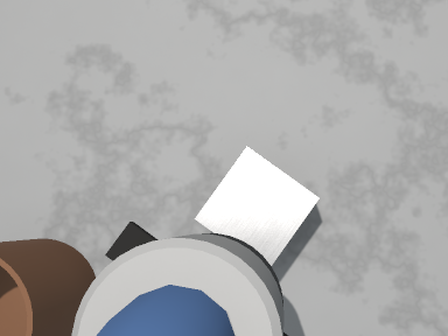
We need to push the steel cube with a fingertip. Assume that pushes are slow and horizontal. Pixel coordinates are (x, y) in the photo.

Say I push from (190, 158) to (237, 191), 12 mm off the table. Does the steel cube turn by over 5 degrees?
No
